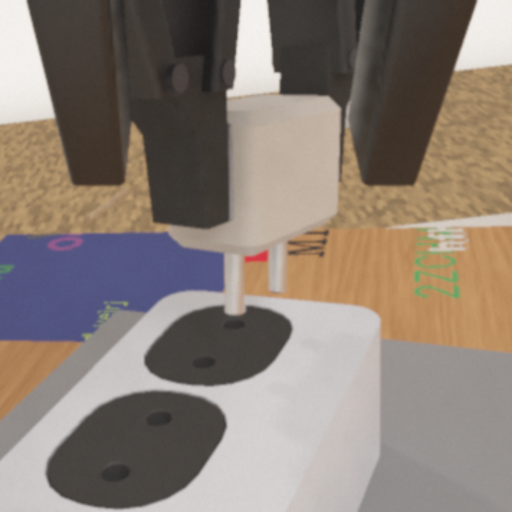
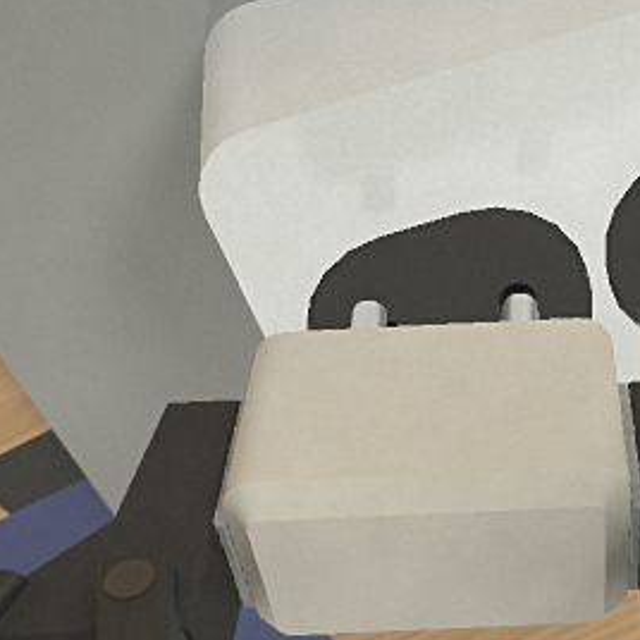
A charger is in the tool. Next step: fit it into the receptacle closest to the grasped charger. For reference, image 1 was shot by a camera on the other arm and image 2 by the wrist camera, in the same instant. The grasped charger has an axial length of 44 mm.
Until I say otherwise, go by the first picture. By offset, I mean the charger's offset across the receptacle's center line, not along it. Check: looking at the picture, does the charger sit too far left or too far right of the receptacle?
Too far right

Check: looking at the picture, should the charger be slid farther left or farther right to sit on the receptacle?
Farther left

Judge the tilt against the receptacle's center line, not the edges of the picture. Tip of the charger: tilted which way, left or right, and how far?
4.3° to the left

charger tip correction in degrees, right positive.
4.3

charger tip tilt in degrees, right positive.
-4.3

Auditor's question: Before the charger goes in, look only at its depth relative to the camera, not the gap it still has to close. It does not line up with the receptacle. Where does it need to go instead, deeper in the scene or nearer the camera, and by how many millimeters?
Deeper in the scene, 4.5 mm

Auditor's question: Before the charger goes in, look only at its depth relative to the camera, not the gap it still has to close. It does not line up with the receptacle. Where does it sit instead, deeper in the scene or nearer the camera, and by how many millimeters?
Nearer the camera, 4.5 mm

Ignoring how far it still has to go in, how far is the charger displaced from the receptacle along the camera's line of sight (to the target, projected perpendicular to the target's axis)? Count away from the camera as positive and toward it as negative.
-4.5 mm

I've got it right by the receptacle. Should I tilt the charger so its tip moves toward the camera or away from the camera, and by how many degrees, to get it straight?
Tip away from the camera, 8.2°

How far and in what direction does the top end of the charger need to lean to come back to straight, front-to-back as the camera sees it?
8.2° toward the camera

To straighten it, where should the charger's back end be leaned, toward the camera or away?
It should be leaned toward the camera.
